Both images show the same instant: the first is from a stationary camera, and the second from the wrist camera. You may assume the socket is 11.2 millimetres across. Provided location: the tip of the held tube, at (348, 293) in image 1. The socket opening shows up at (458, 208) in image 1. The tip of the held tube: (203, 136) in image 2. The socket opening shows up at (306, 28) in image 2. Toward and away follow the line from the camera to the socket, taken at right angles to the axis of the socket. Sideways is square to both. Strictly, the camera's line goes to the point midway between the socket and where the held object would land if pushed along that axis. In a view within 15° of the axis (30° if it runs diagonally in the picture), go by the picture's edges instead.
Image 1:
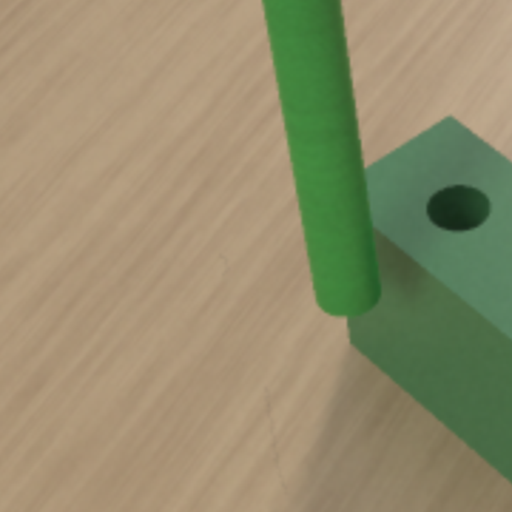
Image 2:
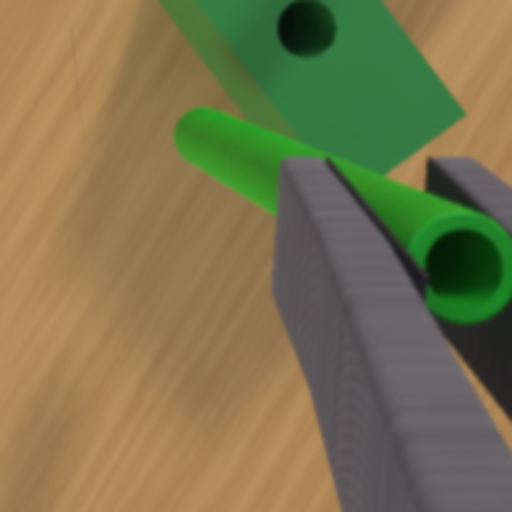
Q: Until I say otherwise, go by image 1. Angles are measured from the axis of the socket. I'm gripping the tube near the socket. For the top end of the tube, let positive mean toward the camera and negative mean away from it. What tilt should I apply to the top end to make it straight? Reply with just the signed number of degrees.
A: 2

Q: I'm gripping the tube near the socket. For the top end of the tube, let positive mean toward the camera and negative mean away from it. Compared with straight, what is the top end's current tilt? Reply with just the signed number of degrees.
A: -2

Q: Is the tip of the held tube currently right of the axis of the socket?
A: no

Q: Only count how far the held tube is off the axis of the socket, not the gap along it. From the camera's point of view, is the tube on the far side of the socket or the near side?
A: The near side

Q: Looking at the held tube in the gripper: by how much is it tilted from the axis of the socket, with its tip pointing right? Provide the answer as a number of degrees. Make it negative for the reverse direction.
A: +1
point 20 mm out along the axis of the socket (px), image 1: (453, 120)
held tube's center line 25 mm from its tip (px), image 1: (330, 179)
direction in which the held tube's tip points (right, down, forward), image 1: [0.03, 0.61, 0.79]
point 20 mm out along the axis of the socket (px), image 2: (344, 35)
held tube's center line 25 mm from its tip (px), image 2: (237, 153)
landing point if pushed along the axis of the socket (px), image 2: (200, 134)
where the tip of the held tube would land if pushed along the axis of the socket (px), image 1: (349, 303)
